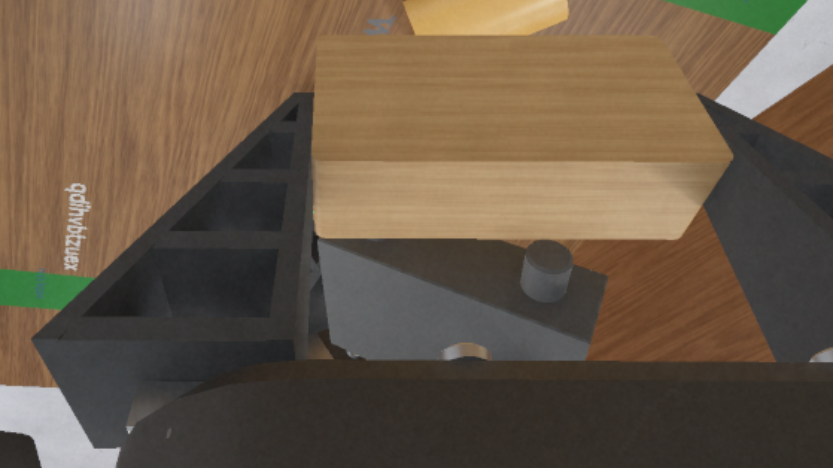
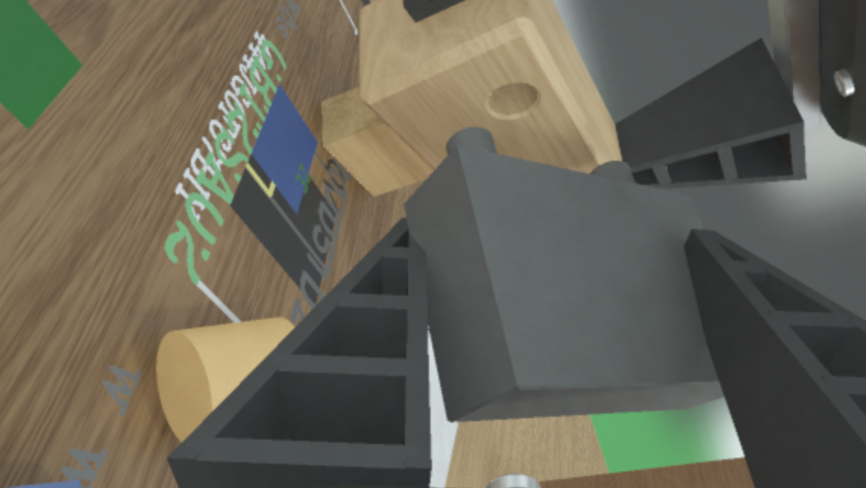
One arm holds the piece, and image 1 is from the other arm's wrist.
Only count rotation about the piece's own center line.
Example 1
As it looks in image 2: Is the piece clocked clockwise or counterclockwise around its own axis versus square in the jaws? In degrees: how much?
clockwise, 28°

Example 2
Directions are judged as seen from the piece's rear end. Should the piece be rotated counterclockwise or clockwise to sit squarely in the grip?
counterclockwise

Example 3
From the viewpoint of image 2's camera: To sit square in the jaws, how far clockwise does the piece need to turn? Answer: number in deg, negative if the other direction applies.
-28

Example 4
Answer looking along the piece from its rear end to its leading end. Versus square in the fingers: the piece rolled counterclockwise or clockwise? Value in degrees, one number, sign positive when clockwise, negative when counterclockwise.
28
